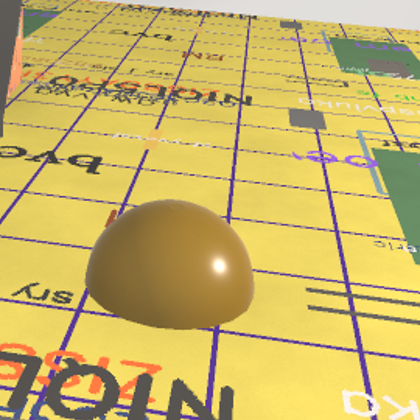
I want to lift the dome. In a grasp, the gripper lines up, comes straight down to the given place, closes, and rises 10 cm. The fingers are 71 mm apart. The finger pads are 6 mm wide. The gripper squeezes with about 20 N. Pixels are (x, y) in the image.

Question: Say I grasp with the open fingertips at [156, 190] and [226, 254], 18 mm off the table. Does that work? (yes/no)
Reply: no
